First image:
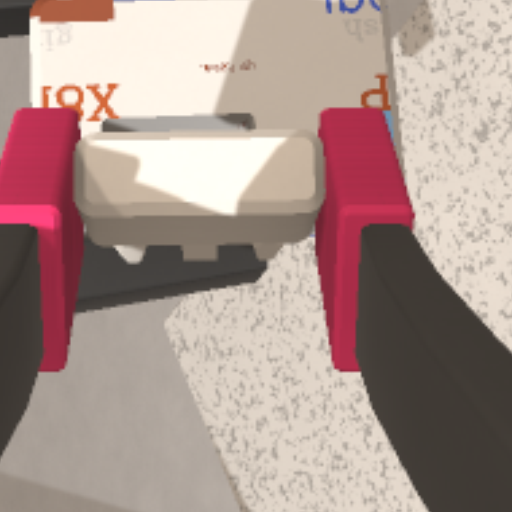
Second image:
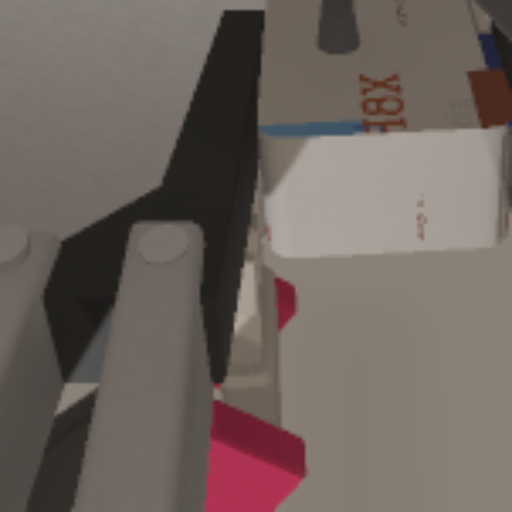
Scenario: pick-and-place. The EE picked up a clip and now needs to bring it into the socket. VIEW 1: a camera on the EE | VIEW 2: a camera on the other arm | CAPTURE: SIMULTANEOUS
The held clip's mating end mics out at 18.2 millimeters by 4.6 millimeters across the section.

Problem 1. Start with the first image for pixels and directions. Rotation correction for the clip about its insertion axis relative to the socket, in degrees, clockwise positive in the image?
-2
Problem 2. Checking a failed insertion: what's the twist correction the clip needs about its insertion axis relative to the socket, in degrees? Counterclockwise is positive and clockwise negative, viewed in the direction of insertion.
2°
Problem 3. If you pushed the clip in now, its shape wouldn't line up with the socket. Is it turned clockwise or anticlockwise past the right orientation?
It's turned clockwise past it.
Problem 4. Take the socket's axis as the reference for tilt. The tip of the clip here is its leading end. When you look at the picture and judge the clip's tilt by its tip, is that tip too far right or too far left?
The tip is too far right.
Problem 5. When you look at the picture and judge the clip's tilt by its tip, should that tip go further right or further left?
The tip should go further left.
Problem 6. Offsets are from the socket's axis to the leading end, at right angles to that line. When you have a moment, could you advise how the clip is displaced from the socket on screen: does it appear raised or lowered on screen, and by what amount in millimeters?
Lowered, 14.7 mm
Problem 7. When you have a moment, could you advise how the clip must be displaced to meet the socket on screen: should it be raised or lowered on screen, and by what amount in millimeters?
Raised, 14.7 mm
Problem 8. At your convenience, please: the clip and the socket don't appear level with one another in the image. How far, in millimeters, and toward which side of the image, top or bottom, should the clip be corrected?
Toward the top, 14.7 mm
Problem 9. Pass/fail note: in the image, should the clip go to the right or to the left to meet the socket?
To the left
